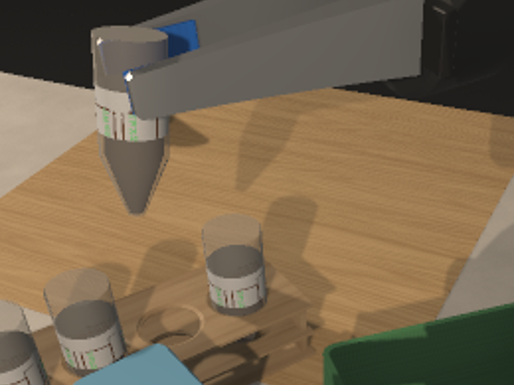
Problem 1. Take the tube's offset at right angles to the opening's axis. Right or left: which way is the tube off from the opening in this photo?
It's off to the left.
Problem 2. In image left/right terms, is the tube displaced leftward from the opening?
Yes
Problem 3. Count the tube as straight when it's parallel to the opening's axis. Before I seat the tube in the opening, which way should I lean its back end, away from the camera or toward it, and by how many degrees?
Toward the camera, by 7 degrees.
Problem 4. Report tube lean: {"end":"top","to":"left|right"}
{"end":"top","to":"right"}
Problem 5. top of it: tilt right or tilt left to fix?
left
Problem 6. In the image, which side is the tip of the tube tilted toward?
Left
